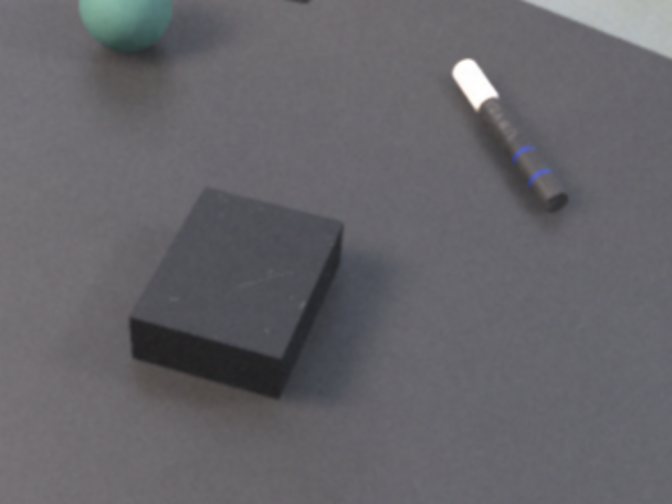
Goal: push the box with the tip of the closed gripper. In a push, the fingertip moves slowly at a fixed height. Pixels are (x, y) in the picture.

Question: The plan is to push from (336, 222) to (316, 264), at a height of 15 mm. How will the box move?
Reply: It slides, and turns clockwise by about 10° (seen from above).
